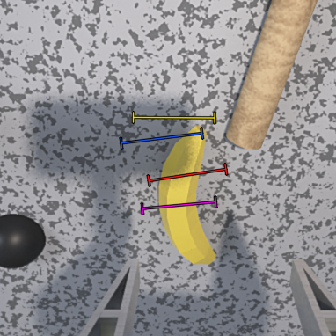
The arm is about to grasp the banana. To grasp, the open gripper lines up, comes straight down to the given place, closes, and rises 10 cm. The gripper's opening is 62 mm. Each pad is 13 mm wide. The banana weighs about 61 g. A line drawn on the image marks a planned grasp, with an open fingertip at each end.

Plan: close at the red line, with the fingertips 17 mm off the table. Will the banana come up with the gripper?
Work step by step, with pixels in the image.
Open fingertips: (148, 180) and (225, 169)
Way in: clear.
The fingers overlap it by 9 mm from their tips.
They meet a corner or a slope.
That's too steep for friction to hold.
Answer: No.
